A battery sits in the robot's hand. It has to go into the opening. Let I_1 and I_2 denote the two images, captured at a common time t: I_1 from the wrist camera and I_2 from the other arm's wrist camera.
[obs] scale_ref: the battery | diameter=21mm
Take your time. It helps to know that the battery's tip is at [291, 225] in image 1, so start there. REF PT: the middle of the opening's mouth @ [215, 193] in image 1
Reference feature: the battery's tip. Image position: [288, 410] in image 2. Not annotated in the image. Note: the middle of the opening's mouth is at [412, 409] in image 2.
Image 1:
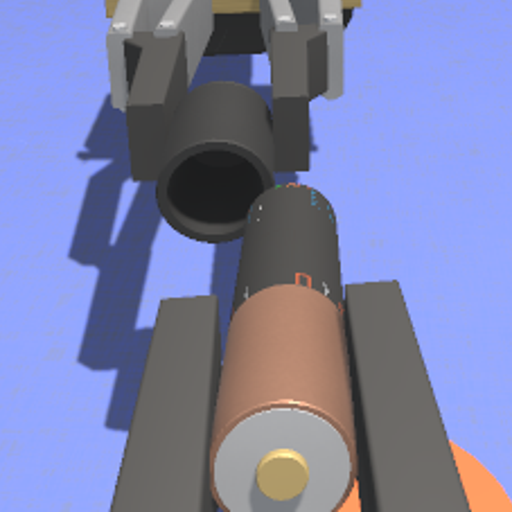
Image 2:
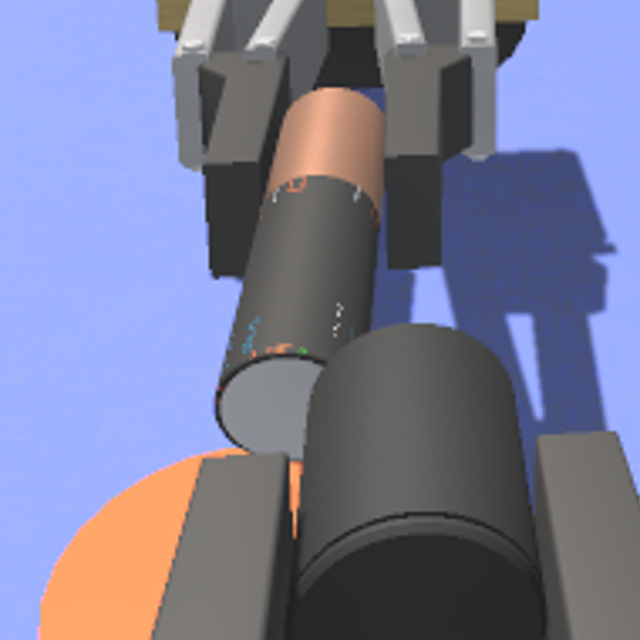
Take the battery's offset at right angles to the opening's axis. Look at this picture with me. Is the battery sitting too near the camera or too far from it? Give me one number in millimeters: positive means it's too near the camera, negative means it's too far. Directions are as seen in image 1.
-4.1 mm
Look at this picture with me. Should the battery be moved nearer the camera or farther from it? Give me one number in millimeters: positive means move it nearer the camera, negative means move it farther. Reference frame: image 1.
+4.1 mm
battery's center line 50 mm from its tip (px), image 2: [325, 194]
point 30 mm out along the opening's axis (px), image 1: [206, 276]
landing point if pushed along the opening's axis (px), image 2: [283, 449]
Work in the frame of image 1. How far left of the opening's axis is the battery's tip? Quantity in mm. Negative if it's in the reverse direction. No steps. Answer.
-17.6
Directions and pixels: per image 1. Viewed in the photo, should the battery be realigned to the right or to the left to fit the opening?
Left
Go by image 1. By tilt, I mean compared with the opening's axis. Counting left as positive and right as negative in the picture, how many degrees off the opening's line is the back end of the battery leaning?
3°
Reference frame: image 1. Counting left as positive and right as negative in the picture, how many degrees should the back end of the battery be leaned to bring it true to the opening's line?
-3°
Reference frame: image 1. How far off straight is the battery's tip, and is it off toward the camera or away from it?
7°, away from the camera
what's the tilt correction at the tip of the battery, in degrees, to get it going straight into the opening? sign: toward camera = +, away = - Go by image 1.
+7°
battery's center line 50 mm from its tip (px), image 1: [286, 372]
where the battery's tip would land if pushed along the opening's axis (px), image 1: [290, 207]
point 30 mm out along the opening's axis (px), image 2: [409, 280]
